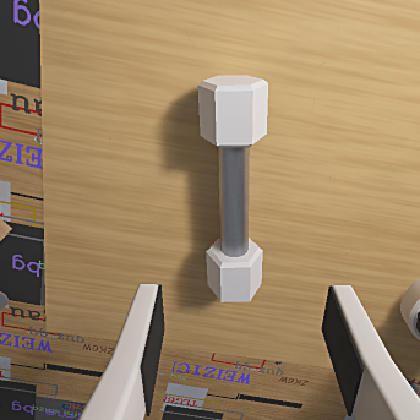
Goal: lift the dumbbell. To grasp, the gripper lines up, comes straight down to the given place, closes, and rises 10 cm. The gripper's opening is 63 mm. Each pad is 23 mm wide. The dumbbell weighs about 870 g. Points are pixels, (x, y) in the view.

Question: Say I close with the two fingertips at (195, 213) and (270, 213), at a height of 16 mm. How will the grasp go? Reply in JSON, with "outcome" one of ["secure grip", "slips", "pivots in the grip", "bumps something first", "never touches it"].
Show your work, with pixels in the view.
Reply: Way in: clear.
The fingers overlap it by 18 mm from their tips.
Width at the pads: 24 mm
Once gripped, the pads press on it head-on.
Weight: about 870 g
Center of mass: (233, 197), 19 mm horizontally from the middle of where it's gripped
The pads can hold that.
Answer: {"outcome": "secure grip"}
